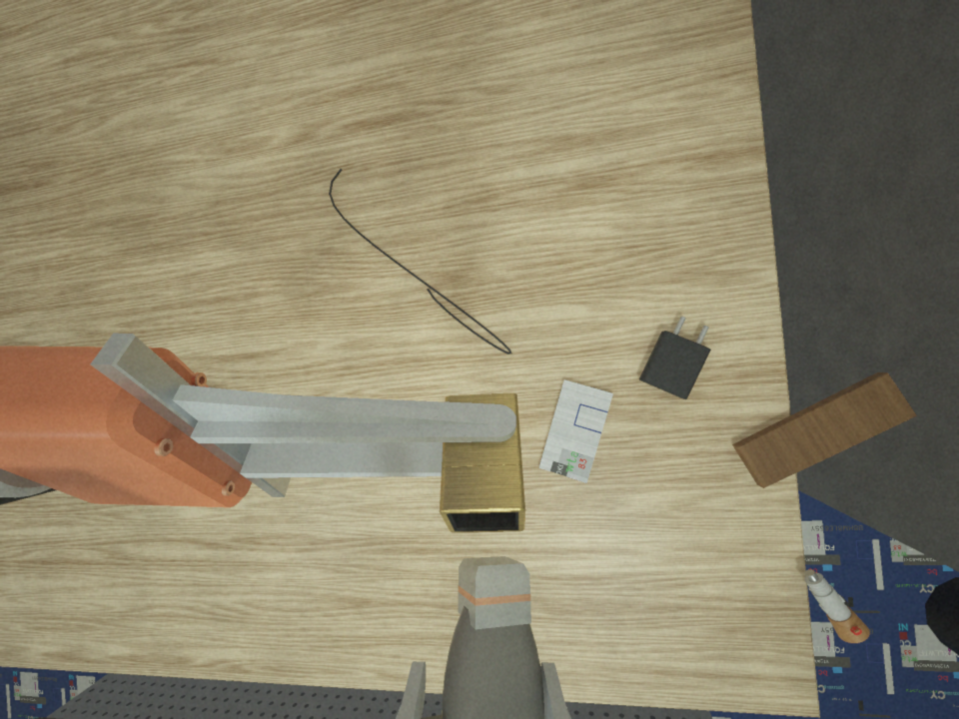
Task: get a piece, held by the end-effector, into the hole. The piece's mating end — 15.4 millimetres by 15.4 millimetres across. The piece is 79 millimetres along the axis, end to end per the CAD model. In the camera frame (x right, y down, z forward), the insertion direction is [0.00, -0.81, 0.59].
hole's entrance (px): (484, 522)
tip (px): (492, 560)
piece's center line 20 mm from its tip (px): (493, 643)
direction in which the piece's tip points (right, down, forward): [0.00, -0.95, 0.30]
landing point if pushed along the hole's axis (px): (491, 528)
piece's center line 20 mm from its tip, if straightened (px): (494, 647)
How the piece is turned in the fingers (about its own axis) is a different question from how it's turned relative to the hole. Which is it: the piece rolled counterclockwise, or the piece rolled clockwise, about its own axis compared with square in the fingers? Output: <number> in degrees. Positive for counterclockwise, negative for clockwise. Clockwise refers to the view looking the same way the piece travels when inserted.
-20
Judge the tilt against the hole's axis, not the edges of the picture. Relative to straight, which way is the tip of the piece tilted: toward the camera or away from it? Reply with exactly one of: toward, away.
toward
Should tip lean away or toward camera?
away
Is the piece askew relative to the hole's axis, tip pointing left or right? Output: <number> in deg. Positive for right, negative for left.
1
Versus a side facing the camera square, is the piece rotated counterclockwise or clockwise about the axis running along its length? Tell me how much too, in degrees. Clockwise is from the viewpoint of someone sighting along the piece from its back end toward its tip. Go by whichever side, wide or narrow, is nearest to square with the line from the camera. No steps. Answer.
21° clockwise
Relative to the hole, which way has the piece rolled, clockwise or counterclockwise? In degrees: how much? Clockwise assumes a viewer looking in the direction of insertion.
24° clockwise
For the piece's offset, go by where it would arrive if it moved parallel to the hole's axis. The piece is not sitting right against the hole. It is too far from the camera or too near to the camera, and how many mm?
Too far from the camera, by 6.9 mm.
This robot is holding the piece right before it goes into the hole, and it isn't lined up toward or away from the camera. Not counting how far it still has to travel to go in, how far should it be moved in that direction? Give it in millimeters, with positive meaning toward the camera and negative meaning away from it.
+6.9 mm
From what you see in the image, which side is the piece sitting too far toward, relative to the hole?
The right
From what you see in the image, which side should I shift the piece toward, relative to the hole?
The left
